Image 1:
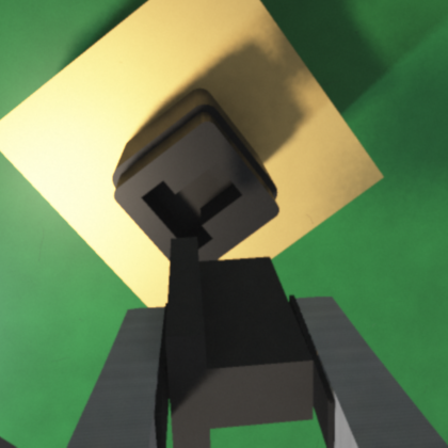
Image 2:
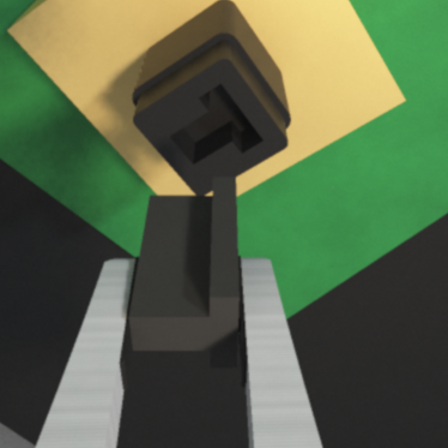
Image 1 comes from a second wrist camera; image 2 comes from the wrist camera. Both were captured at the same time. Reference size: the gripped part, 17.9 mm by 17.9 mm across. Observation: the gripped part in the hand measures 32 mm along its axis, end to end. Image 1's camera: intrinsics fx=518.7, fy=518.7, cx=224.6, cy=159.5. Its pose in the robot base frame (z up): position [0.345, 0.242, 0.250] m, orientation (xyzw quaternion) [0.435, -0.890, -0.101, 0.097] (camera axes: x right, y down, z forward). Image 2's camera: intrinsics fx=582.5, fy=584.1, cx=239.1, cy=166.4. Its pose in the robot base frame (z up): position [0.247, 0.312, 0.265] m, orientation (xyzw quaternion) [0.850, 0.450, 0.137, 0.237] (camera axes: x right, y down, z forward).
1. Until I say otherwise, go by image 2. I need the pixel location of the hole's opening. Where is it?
(211, 132)
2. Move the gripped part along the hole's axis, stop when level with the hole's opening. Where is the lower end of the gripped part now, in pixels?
(200, 127)
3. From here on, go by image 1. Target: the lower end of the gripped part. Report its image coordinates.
(222, 280)
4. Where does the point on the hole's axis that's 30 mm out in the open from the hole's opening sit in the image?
(203, 255)
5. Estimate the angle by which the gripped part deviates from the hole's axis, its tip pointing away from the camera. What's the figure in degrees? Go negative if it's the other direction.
3.0
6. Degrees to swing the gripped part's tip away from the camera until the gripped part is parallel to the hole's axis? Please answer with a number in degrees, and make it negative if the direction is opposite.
-3.0
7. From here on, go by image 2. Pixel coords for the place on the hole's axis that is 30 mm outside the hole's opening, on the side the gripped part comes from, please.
(208, 195)
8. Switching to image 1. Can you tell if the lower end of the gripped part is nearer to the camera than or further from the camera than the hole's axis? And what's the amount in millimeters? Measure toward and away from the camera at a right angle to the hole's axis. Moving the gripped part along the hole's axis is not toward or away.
1.8 mm further
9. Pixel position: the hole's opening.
(197, 203)
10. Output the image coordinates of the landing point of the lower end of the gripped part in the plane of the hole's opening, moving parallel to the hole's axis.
(210, 208)
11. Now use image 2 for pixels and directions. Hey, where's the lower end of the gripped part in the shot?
(193, 211)
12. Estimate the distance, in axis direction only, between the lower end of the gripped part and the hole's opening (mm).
38.1
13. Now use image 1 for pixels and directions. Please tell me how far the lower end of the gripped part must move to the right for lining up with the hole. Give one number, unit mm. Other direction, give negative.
-3.0
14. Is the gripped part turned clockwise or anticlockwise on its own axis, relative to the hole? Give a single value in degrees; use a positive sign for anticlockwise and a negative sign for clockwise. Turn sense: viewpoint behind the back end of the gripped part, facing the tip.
-35.3
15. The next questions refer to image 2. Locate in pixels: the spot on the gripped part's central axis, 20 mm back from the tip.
(188, 279)
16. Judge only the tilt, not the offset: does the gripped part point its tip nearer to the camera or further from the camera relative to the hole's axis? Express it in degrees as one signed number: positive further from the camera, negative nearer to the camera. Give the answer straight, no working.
-3.0
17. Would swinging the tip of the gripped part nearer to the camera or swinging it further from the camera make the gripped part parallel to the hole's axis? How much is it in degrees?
3.0 degrees further
